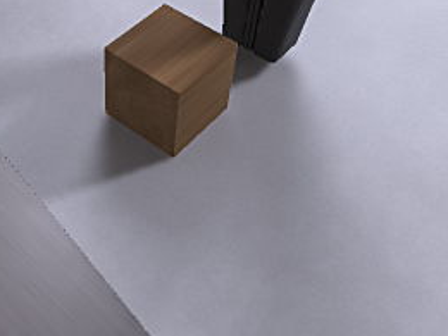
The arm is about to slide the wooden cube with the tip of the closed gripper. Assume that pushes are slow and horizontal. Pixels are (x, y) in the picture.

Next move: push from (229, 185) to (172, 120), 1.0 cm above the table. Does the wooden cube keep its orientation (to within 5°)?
No.
